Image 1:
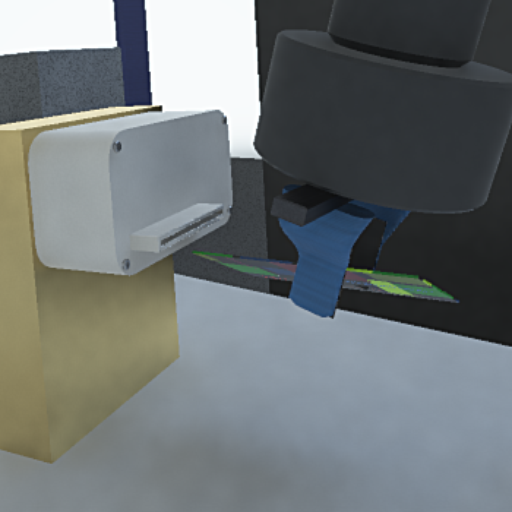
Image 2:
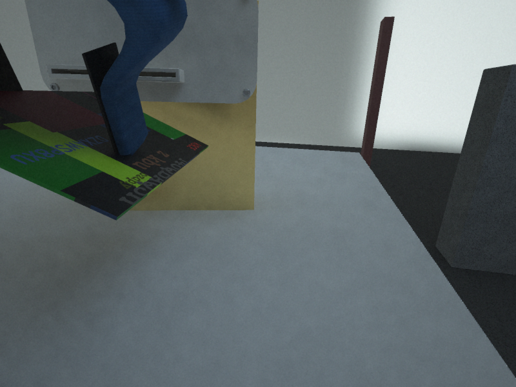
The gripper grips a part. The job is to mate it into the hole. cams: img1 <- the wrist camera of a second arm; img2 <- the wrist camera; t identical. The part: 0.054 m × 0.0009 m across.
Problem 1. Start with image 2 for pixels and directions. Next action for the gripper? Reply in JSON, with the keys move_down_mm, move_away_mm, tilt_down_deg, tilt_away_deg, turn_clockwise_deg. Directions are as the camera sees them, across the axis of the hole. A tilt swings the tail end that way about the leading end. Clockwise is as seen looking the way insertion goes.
{"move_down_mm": -21.4, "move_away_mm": 16.9, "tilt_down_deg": 1, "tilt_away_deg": -7, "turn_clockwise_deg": -26}
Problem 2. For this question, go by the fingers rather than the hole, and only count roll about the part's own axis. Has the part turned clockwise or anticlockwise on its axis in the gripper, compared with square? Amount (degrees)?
26° clockwise
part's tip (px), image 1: (225, 264)
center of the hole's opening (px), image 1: (194, 226)
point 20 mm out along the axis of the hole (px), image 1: (241, 228)
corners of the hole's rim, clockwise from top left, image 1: (161, 240), (222, 209), (222, 214), (162, 245)
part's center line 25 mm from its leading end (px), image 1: (279, 270)
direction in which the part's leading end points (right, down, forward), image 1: [-0.79, -0.01, 0.61]
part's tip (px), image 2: (156, 120)
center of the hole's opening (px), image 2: (114, 73)
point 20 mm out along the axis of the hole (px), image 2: (93, 69)
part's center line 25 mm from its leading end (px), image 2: (132, 125)
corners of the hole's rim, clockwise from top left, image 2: (51, 68), (174, 72), (174, 77), (52, 73)
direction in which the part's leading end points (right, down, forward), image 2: [0.04, -0.34, 0.94]
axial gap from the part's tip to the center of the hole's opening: 0.40 cm
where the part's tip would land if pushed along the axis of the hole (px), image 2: (159, 119)
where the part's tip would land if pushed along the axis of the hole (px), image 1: (216, 263)
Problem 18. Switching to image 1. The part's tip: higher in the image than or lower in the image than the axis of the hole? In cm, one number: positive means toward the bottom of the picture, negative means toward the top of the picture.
1.45
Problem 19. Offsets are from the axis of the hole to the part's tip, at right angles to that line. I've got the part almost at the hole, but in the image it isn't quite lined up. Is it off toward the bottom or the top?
bottom
